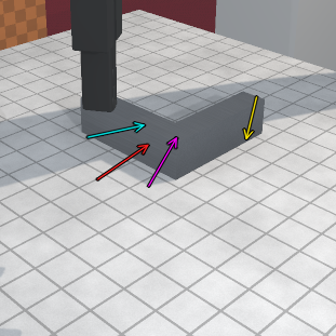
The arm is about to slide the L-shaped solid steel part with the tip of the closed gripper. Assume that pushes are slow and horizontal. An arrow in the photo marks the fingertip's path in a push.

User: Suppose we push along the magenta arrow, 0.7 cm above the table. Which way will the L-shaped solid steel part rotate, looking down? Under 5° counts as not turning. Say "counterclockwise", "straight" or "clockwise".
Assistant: counterclockwise
